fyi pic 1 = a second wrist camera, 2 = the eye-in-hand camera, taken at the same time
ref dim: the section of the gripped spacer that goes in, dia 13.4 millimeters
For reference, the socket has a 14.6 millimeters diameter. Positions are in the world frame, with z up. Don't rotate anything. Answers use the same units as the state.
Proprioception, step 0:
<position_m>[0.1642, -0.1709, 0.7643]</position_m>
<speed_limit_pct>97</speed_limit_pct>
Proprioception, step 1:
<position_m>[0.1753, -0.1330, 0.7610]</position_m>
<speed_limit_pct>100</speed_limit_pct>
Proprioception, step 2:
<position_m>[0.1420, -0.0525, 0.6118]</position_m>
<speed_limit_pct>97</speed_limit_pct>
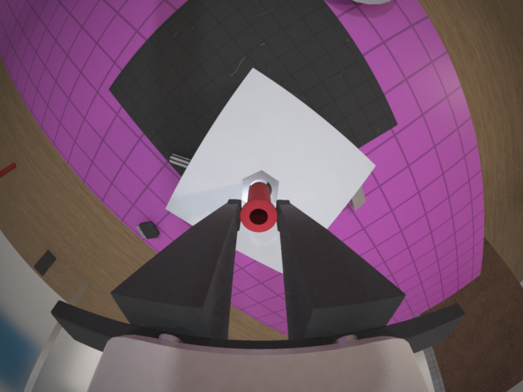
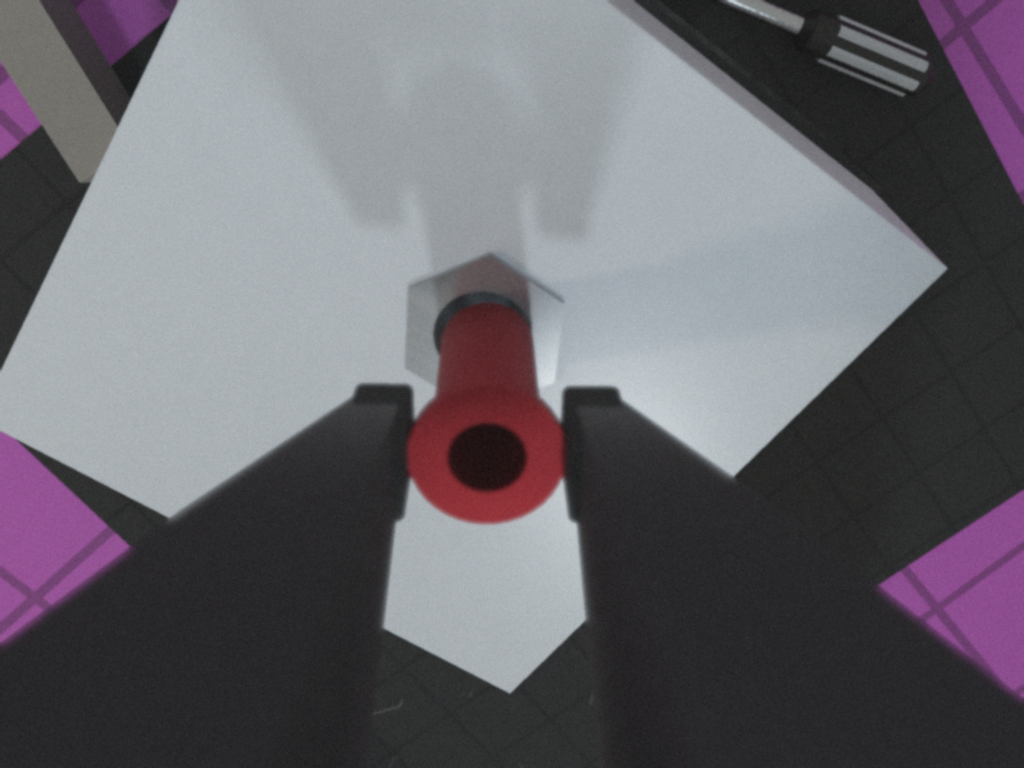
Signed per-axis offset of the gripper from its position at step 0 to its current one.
[-0.0222, 0.1184, -0.1525]
